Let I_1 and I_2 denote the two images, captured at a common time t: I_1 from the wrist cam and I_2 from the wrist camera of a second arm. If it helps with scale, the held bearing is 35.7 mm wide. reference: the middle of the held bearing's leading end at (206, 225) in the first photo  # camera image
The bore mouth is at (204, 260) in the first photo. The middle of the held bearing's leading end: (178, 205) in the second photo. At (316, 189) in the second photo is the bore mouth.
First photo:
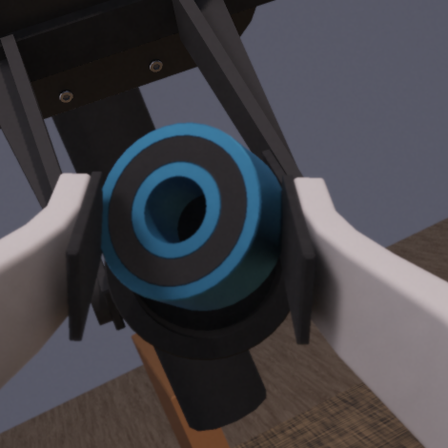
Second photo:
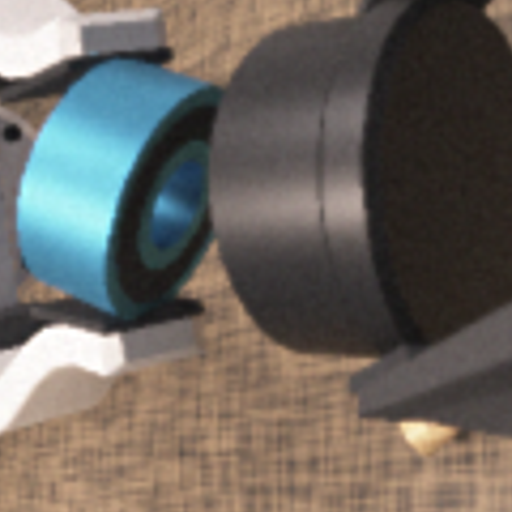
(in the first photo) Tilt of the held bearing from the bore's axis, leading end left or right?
right
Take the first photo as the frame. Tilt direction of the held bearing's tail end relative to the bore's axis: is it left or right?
left
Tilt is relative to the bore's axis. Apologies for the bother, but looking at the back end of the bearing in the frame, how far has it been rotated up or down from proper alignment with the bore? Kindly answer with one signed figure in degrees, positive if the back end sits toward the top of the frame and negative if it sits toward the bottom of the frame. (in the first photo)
+12°
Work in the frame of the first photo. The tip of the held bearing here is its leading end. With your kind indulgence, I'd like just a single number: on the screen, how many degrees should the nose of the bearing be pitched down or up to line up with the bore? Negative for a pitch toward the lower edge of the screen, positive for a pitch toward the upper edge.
+12°
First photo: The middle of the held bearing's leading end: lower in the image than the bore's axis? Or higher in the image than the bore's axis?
higher
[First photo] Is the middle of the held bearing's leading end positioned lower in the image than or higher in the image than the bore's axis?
higher
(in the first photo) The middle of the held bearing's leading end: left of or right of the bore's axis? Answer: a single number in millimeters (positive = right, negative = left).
0.4
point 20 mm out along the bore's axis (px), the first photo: (204, 264)
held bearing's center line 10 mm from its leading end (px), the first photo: (185, 215)
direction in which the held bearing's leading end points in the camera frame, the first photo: [0.42, 0.23, 0.88]
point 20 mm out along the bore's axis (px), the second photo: (206, 197)
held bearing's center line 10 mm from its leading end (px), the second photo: (120, 183)
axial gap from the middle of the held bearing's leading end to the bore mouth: 18.4 mm
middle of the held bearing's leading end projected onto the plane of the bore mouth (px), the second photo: (282, 197)
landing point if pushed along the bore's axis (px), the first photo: (205, 225)
